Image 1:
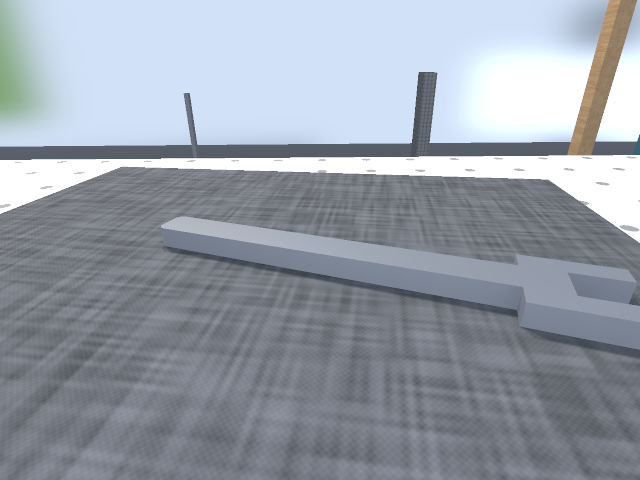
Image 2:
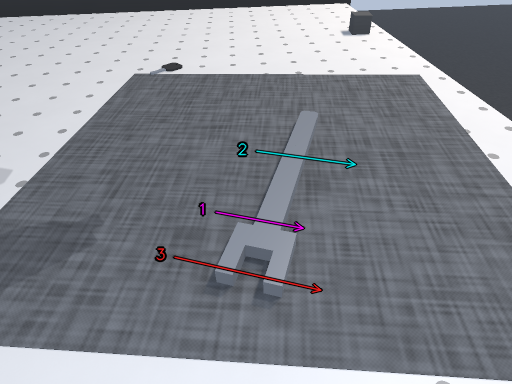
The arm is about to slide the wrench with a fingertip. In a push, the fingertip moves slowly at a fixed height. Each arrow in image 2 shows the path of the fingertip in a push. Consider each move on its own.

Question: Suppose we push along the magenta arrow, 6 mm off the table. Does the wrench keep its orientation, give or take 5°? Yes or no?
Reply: No

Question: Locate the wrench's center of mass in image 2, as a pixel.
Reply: (285, 182)

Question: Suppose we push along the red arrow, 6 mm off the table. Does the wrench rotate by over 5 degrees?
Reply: Yes
